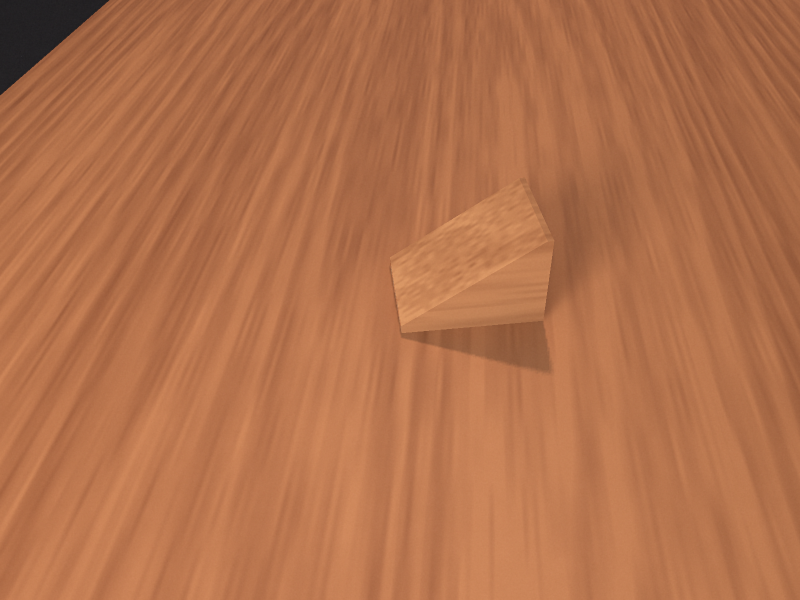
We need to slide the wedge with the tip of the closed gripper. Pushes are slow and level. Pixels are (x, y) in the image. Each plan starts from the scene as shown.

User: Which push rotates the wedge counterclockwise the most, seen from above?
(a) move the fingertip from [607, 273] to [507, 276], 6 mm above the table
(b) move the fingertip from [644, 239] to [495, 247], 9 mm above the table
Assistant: (b)

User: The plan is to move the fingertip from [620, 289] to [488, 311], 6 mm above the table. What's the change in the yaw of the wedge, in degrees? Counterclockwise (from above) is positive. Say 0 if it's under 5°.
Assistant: -33

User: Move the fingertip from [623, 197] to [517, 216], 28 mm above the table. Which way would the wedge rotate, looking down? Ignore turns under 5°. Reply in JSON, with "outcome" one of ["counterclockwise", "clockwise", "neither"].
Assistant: {"outcome": "neither"}

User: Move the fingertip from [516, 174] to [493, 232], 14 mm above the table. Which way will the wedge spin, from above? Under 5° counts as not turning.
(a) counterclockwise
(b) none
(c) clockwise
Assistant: b

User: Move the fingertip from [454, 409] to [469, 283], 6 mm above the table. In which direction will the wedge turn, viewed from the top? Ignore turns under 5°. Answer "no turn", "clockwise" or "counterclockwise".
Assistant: clockwise
